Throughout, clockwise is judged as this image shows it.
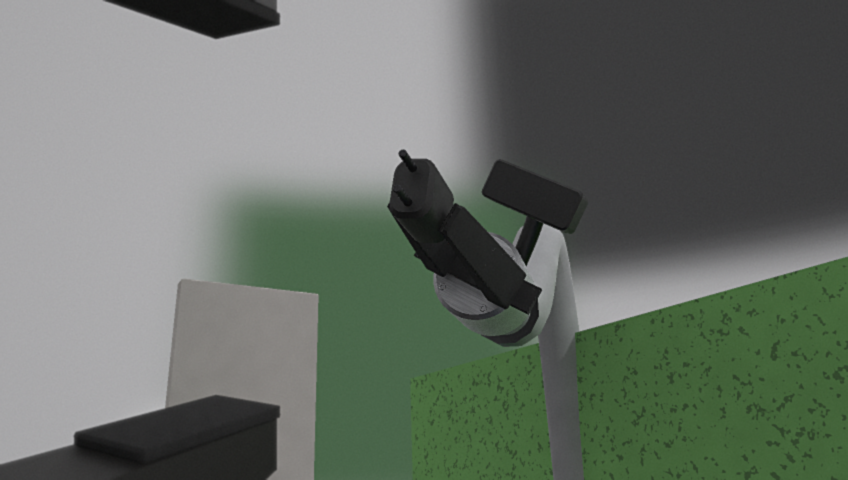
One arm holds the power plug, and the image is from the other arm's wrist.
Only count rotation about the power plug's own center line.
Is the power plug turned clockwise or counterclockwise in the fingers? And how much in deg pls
counterclockwise, 25°
